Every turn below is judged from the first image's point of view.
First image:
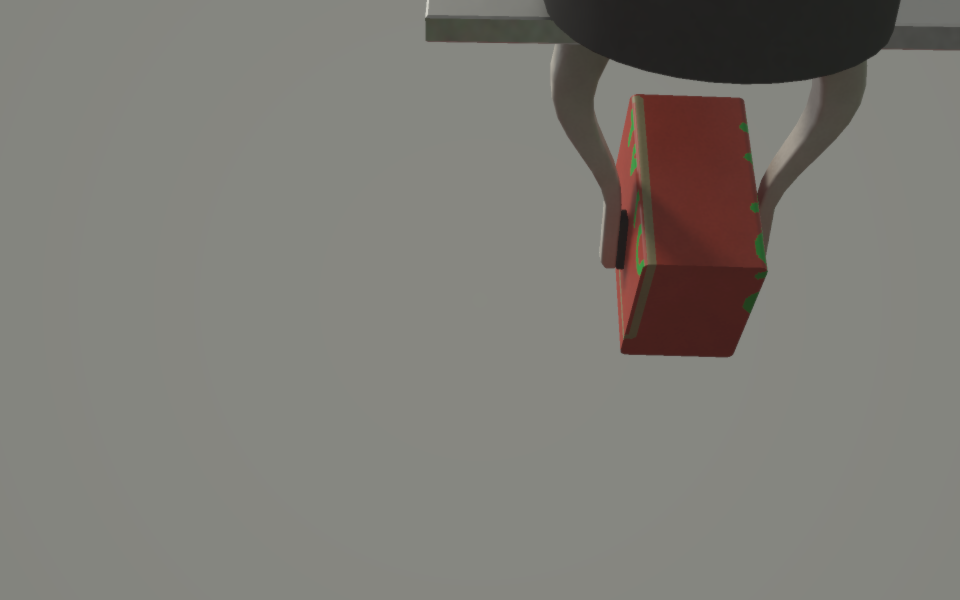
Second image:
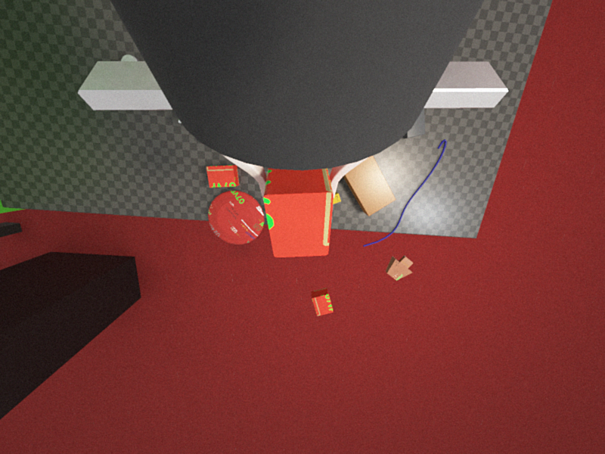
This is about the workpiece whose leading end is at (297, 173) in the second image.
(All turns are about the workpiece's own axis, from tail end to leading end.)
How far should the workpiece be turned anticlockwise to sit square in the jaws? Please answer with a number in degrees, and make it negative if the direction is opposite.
2
